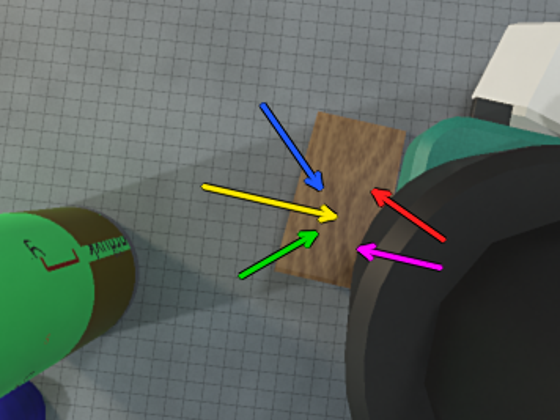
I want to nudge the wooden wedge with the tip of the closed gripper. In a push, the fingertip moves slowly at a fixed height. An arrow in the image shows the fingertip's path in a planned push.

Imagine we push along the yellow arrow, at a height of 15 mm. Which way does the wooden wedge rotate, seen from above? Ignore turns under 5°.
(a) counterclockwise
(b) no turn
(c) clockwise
b
